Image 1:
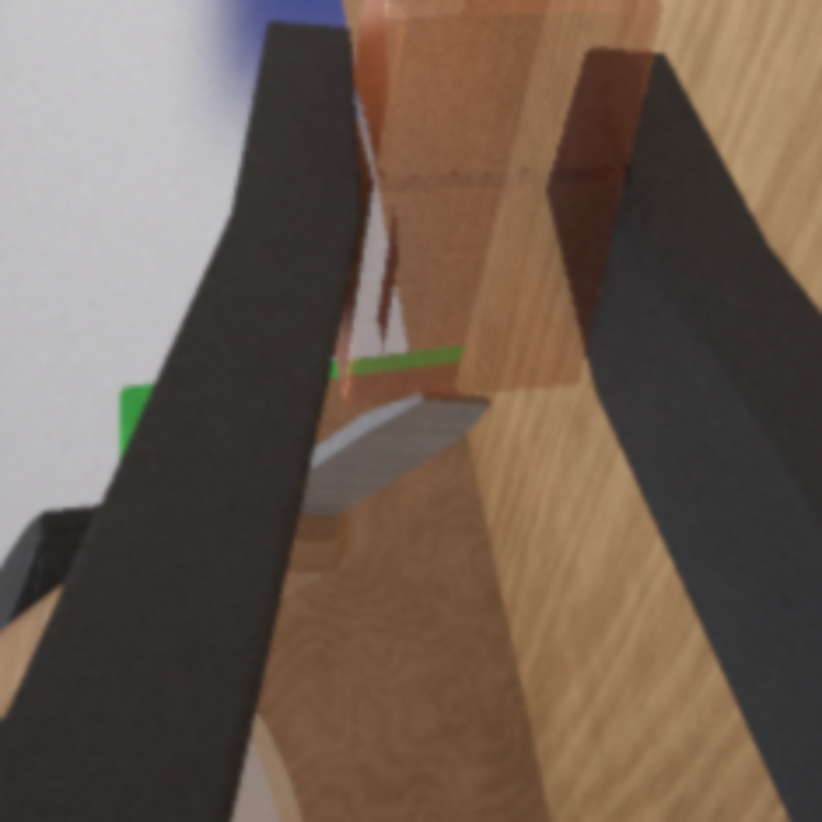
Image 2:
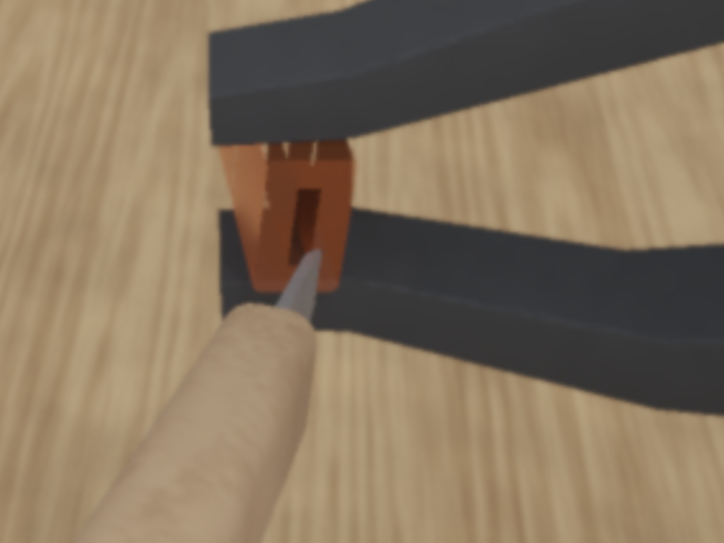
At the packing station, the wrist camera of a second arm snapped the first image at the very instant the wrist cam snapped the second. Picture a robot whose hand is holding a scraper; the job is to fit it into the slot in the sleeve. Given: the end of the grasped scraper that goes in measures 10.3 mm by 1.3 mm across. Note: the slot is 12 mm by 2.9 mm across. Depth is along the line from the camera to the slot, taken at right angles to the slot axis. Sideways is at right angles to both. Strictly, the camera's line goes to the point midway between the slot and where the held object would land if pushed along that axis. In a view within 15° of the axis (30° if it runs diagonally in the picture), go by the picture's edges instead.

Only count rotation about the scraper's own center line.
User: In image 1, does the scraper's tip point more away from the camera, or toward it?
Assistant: toward
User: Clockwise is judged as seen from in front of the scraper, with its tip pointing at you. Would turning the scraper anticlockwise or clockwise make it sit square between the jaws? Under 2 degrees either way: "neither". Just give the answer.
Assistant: clockwise
